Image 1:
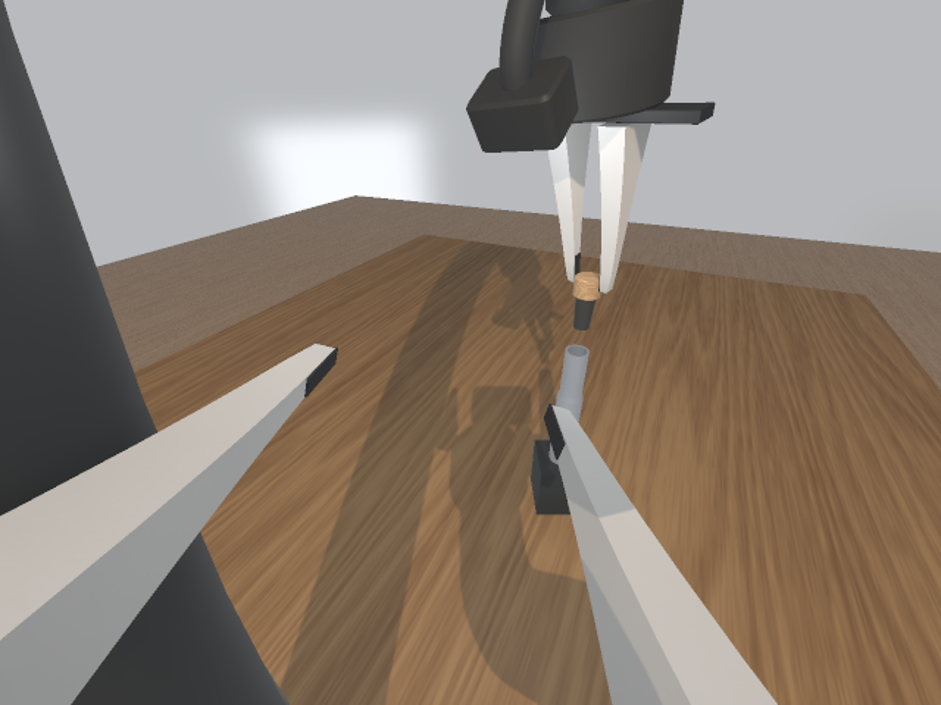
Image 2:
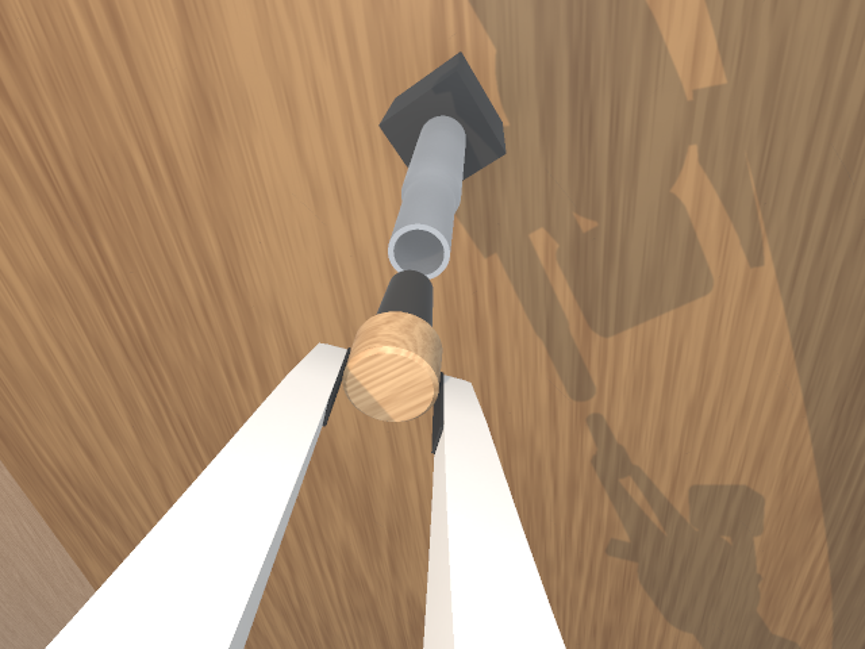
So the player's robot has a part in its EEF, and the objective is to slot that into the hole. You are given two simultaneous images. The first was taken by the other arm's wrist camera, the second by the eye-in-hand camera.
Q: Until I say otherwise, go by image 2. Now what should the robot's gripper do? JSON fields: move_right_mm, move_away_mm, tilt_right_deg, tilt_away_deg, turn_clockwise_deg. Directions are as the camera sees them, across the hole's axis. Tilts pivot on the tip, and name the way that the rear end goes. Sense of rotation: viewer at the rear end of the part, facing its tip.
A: {"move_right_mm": 0.1, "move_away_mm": -0.2, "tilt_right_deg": 0, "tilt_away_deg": 0, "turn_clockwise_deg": 0}
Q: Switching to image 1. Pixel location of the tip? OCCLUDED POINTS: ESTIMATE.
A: (581, 326)
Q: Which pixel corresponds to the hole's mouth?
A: (577, 350)
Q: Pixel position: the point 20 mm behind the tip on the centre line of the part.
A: (585, 303)
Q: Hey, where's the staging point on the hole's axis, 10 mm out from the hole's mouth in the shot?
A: (578, 340)
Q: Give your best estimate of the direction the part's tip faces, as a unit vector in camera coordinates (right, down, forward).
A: [0.02, 0.84, 0.55]
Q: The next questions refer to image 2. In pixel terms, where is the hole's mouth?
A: (418, 253)
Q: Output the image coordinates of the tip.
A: (410, 290)
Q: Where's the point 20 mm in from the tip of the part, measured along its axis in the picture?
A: (402, 331)
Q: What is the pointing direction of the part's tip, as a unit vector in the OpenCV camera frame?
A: [0.07, -0.54, 0.84]
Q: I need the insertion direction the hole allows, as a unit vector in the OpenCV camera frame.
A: [0.07, -0.54, 0.84]
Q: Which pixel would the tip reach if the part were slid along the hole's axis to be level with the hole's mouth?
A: (418, 253)
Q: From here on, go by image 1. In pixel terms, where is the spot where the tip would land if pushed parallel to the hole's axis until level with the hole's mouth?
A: (577, 350)
